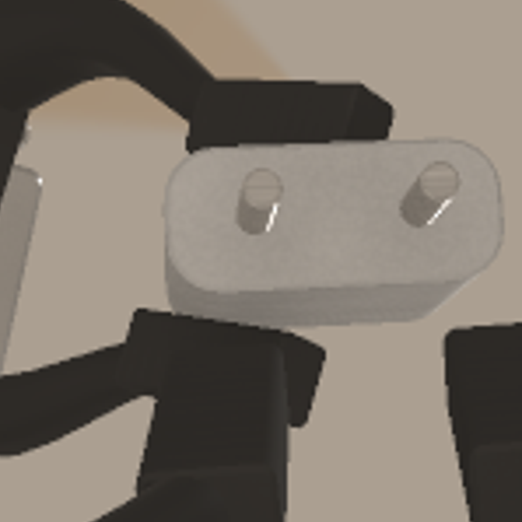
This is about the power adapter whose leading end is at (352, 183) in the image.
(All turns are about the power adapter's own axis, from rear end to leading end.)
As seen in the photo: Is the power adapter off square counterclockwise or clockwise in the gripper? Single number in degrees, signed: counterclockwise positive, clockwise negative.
20
